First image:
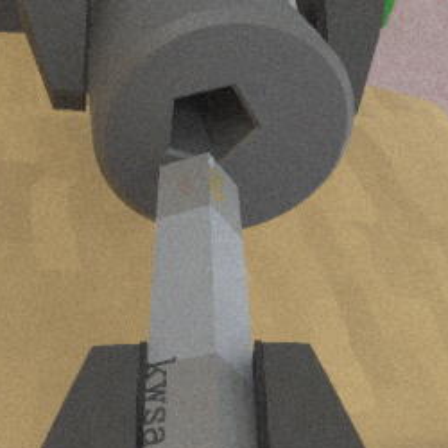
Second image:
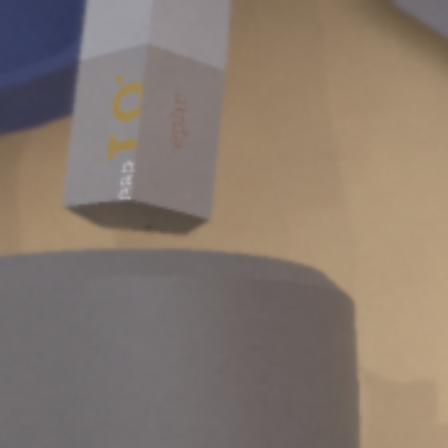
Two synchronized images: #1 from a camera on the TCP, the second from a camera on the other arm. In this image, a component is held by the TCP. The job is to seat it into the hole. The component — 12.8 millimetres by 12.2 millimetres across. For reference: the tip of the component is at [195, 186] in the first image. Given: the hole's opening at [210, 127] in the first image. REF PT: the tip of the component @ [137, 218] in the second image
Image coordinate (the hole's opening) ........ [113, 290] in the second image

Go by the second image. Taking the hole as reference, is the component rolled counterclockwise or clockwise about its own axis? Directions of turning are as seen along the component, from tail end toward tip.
Counterclockwise

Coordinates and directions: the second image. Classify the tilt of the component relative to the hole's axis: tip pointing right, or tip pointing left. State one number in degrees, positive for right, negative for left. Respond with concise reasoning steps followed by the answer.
Tip at [137, 218]
10 mm back along its center line: [149, 114]
If it were straight, that would be at [130, 113]
The difference has a component of 18.7 px right
At about 11.25 px/mm, that's 18.7 / 11.25 = 1.7 mm
Its tail end leans asin(1.7 / 10) = 10° that way, so its tip points left
Answer: -10

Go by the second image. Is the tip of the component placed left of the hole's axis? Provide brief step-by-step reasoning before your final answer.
Tip at [137, 218], hole at [113, 290]
Gap along the axis ≈ 7.4 mm
Pushed straight in, it lands at [143, 299]
Its miss has a component of 29.0 px right
Scale that way ≈ 12.06 px/mm
Offset = 29.0 / 12.06 = 2.4 mm
Answer: No

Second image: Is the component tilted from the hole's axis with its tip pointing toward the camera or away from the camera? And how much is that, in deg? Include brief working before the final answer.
Tip at [137, 218]
10 mm back along its center line: [149, 114]
If it were straight, that would be at [130, 113]
The difference has a component of 0.5 px away from the camera
At about 3.54 px/mm, that's 0.5 / 3.54 = 0.1 mm
Its tail end leans asin(0.1 / 10) = 1° that way, so its tip points toward the camera
Answer: Toward, 1°

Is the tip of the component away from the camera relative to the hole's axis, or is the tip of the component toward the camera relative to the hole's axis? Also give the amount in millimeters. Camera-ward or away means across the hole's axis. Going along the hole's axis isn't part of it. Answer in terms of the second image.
Away, 7.3 mm

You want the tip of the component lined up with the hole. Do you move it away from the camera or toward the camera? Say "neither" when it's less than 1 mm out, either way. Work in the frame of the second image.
Toward
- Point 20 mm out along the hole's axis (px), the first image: [238, 195]
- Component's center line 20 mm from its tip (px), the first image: [195, 267]
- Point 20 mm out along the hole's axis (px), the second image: [97, 58]
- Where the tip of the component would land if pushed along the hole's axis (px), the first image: [187, 162]
